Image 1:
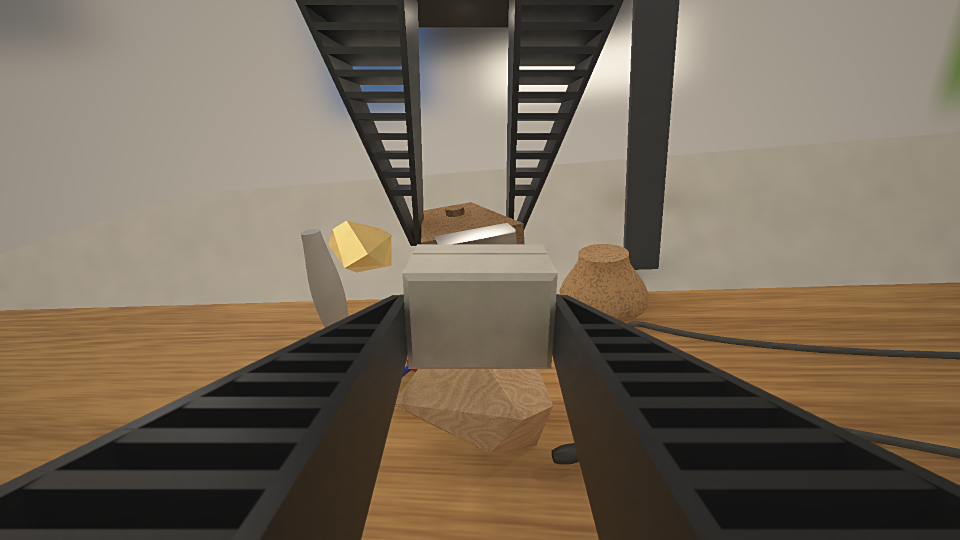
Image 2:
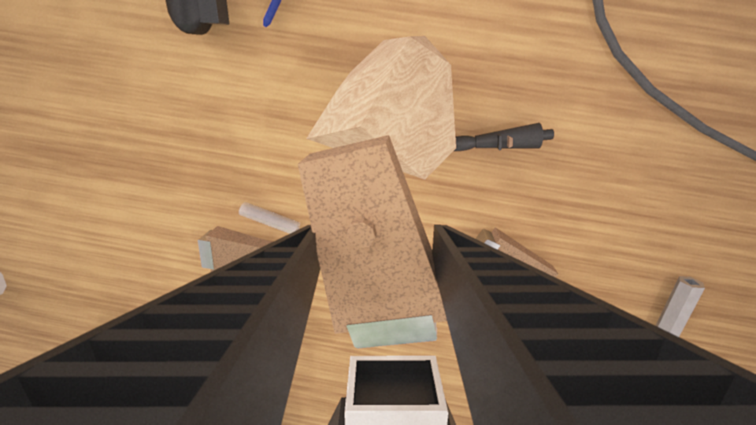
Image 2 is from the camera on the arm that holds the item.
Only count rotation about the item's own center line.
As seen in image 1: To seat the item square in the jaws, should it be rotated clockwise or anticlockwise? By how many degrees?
7 degrees clockwise
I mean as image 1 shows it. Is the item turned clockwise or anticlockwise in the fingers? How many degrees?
7 degrees anticlockwise
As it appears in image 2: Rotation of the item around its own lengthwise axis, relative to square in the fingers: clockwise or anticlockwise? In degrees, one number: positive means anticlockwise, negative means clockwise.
-7
